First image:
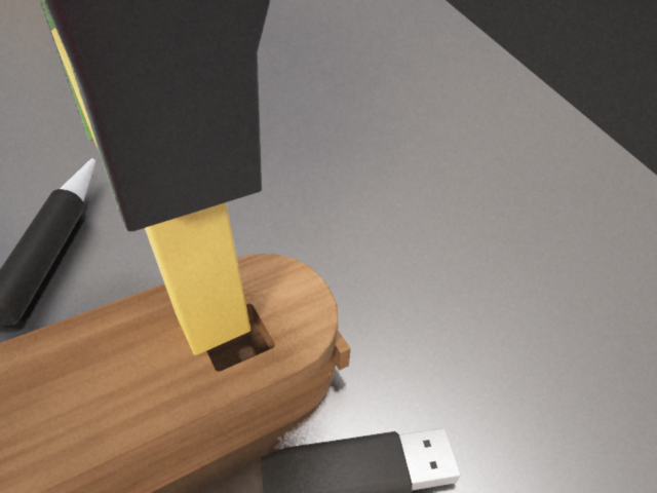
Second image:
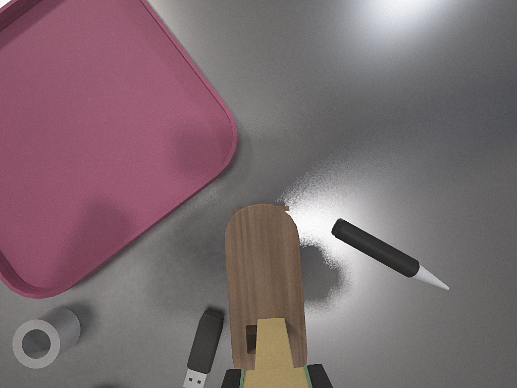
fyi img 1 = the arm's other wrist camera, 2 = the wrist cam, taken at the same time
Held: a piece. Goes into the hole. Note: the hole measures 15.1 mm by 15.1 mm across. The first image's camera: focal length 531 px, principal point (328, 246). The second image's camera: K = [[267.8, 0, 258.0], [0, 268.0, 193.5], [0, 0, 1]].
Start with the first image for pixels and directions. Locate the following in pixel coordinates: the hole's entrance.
(235, 335)
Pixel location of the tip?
(212, 321)
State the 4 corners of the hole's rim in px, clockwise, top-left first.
(194, 325), (251, 302), (276, 346), (216, 373)
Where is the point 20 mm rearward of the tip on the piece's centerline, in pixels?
(197, 267)
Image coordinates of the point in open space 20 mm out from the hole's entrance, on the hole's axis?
(225, 281)
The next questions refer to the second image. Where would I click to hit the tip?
(271, 332)
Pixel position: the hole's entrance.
(260, 338)
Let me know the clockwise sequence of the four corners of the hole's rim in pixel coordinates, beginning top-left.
(245, 325), (273, 323), (275, 352), (247, 354)
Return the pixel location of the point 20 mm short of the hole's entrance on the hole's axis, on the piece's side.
(260, 361)
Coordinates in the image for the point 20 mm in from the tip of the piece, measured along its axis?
(273, 352)
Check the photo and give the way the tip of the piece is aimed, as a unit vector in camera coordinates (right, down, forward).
[0.02, 0.06, 1.00]
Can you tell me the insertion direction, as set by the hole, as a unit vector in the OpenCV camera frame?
[0.02, 0.02, 1.00]
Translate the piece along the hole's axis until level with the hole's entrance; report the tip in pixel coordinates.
(271, 332)
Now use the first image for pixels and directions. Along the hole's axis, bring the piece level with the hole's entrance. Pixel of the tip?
(212, 322)
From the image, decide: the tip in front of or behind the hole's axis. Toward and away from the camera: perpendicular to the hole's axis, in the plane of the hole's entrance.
behind
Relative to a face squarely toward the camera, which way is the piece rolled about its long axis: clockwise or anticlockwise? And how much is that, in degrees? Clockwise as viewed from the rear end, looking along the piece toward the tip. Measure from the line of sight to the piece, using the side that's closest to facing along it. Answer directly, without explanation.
8° anticlockwise
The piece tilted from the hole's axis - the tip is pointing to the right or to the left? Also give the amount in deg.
2° right
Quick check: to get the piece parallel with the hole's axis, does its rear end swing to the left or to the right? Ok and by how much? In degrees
2° right
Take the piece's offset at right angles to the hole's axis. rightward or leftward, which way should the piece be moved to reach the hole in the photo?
rightward
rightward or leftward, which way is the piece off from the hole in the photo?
leftward
